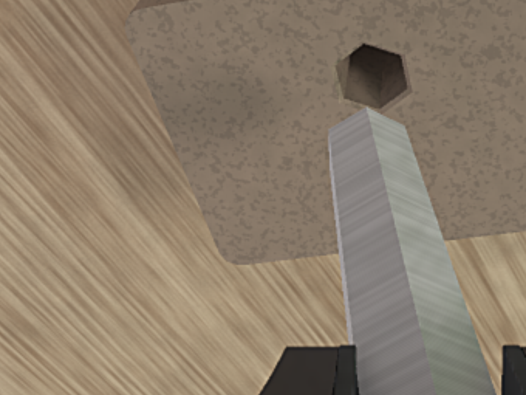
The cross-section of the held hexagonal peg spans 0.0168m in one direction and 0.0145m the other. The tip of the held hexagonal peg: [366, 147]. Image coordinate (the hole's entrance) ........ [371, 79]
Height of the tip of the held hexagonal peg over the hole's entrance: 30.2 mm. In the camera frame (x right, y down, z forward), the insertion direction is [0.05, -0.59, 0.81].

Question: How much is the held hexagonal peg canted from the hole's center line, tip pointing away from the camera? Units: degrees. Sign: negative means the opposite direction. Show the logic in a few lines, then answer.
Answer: Tip at [366, 147]
50 mm back along its center line: [400, 300]
If it were straight, that would be at [346, 352]
The difference has a component of 48.9 px nearer to the camera
At about 4.98 px/mm, that's 48.9 / 4.98 = 9.8 mm
Its rear end leans asin(9.8 / 50) = 11° that way, so its tip points further from the camera
Final answer: 11
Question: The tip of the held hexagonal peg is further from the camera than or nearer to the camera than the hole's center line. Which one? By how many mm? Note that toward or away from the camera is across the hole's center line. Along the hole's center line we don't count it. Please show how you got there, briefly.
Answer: Tip at [366, 147], hole at [371, 79]
Gap along the axis ≈ 30.2 mm
Pushed straight in, it lands at [374, 69]
Its miss has a component of 9.8 px nearer to the camera
Scale that way ≈ 3.91 px/mm
Offset = 9.8 / 3.91 = 2.5 mm
Final answer: 2.5 mm nearer
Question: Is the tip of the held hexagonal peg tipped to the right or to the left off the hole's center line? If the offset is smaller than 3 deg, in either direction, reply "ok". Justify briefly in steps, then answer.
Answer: Tip at [366, 147]
50 mm back along its center line: [400, 300]
If it were straight, that would be at [346, 352]
The difference has a component of 46.8 px to the right
At about 7.25 px/mm, that's 46.8 / 7.25 = 6.5 mm
Its rear end leans asin(6.5 / 50) = 7° that way, so its tip points to the left
Final answer: Left
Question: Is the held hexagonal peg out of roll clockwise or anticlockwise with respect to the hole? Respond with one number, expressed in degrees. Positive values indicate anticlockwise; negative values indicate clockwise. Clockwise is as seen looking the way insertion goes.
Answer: -11
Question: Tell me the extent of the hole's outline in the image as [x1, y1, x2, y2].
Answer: [335, 46, 407, 110]
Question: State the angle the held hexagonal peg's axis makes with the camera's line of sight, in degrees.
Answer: 25
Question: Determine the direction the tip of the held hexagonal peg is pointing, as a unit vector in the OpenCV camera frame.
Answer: [-0.10, -0.43, 0.90]
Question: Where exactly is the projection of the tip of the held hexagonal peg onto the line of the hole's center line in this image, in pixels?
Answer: [363, 158]
